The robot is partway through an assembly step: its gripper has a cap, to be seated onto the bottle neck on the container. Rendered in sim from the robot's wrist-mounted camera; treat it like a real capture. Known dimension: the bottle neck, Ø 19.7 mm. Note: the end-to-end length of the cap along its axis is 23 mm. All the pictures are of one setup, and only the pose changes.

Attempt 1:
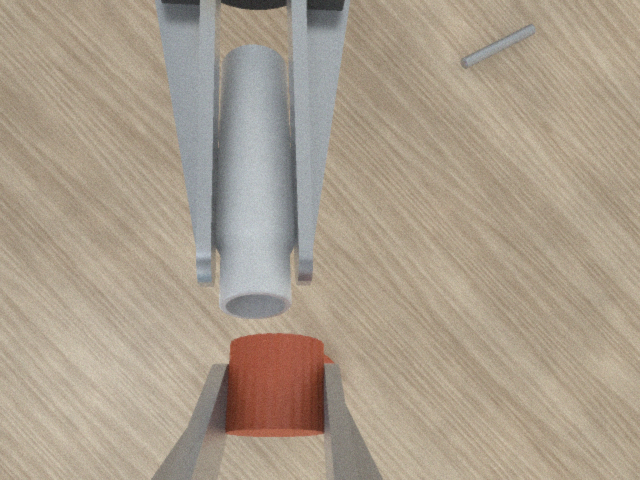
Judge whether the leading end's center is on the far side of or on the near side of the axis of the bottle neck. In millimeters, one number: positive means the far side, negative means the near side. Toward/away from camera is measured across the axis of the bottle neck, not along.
4.0
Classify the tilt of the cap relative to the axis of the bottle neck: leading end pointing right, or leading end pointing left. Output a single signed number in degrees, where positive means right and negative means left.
3
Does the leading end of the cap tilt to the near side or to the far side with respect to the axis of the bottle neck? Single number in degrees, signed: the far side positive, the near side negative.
-6
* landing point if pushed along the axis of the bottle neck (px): [276, 311]

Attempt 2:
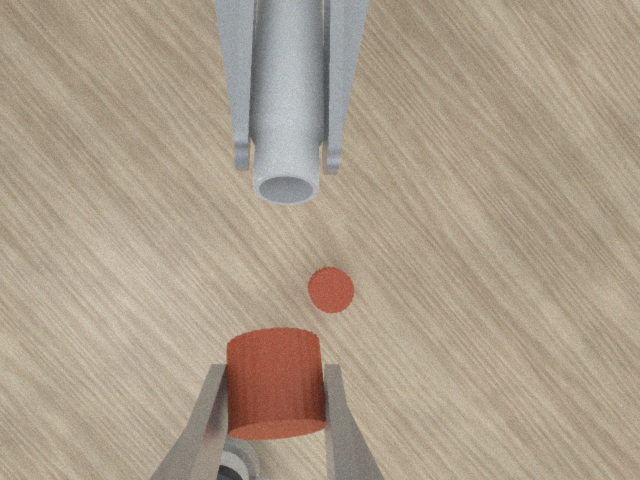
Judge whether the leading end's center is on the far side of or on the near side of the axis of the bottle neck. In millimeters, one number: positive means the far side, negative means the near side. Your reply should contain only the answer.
5.2
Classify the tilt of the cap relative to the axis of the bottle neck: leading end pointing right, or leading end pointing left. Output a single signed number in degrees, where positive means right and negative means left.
-5
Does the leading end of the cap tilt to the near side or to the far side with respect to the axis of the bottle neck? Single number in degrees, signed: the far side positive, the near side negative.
6
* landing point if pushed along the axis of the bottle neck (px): [277, 198]

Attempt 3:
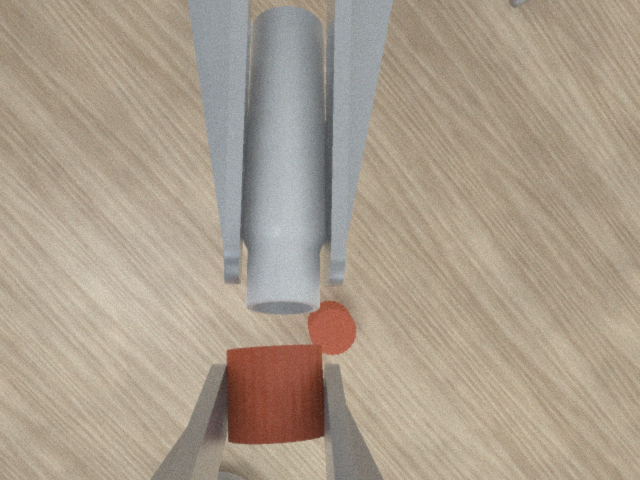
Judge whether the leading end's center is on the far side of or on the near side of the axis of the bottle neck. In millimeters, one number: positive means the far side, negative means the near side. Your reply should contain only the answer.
4.6
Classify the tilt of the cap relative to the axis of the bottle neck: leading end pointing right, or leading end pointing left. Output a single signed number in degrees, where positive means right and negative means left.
-3
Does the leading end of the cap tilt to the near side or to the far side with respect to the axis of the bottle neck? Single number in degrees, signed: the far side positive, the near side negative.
-5
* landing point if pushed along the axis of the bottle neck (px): [275, 311]

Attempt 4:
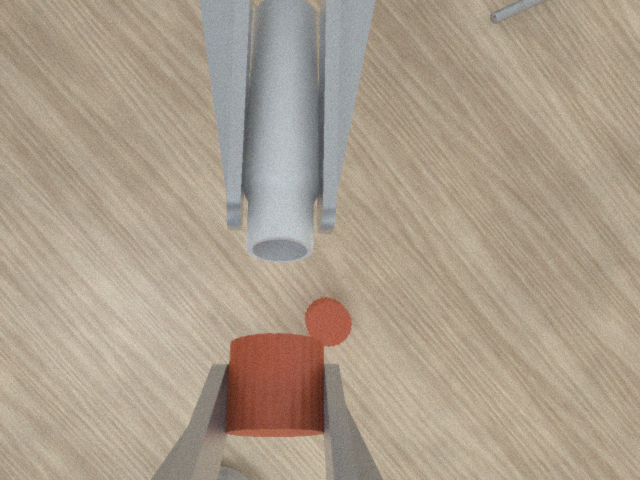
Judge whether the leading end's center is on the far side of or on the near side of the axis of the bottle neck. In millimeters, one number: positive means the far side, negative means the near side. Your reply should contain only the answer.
0.0
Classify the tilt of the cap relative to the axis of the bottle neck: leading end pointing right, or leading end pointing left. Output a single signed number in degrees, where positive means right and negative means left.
0
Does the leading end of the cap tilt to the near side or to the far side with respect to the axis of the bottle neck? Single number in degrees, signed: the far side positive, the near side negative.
0
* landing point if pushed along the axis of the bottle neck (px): [279, 250]

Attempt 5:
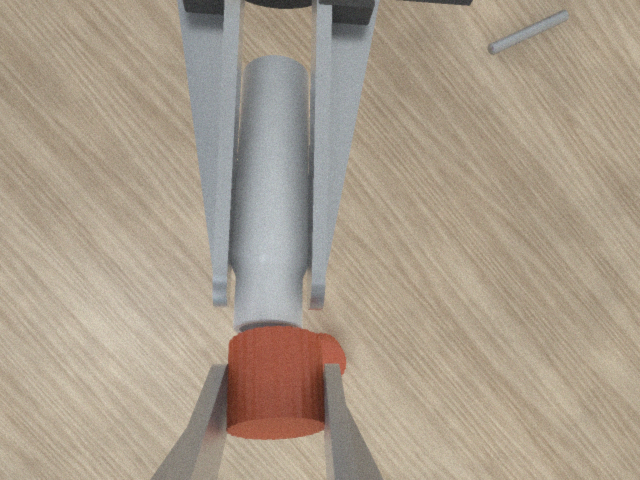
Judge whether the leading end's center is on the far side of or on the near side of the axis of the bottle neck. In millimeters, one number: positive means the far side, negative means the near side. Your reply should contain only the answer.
-4.5
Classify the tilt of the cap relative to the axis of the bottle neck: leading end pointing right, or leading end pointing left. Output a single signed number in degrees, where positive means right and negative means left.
-2
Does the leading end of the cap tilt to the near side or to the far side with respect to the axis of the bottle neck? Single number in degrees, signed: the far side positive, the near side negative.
8
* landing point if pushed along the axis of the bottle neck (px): [275, 326]

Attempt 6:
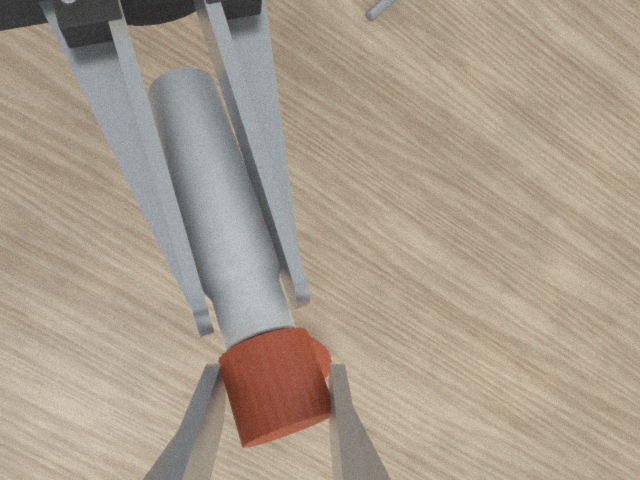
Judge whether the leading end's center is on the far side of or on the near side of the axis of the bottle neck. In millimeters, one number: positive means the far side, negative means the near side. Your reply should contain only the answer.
-0.3
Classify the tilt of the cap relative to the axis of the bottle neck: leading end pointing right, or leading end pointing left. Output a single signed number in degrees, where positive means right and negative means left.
0
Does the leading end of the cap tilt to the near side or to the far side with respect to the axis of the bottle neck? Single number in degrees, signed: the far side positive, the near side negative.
0
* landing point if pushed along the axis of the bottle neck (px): [262, 341]

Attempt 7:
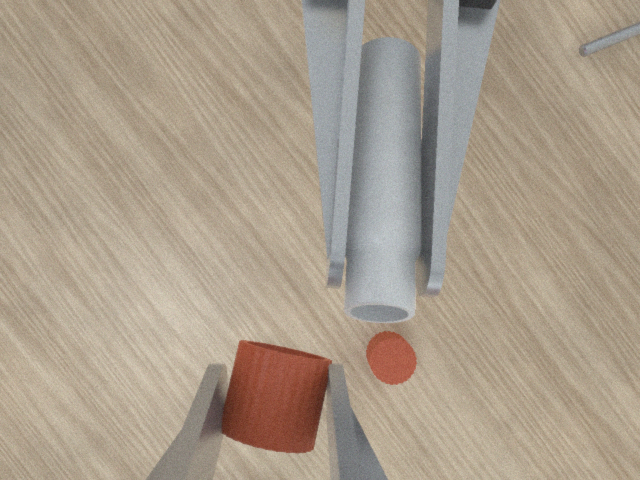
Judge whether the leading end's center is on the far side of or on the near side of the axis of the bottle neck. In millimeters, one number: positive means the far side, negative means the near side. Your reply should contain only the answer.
-2.0
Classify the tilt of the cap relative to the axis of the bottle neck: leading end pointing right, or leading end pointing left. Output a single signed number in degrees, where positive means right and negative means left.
8
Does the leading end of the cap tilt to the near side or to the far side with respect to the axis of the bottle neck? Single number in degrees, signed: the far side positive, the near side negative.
-15
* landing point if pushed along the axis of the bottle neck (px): [290, 305]

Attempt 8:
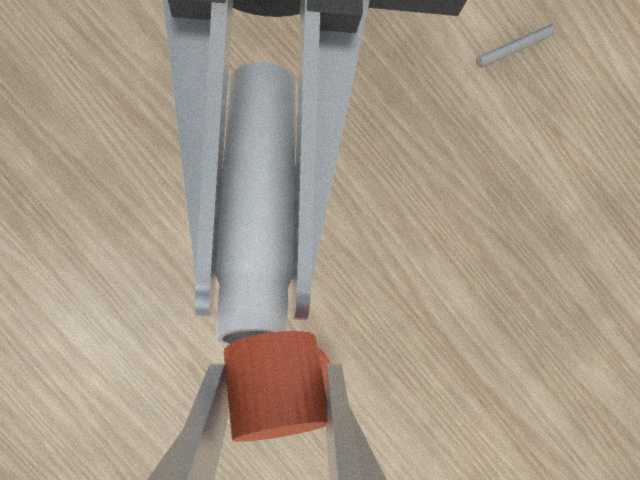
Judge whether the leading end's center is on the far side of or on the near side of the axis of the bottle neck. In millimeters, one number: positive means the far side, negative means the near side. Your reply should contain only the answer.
-3.4
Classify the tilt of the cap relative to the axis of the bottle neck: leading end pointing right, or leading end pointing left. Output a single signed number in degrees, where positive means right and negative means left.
-9
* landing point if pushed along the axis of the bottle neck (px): [270, 337]
